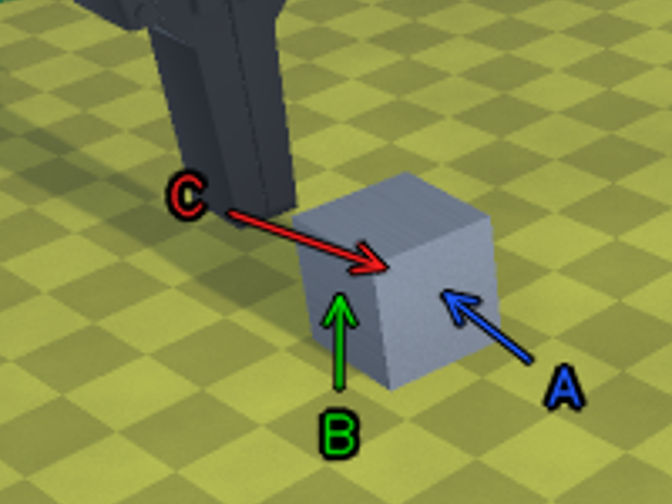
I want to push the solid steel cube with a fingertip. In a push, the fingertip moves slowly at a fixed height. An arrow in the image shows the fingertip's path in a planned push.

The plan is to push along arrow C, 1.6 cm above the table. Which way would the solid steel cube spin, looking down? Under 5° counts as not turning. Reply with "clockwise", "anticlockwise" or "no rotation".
no rotation
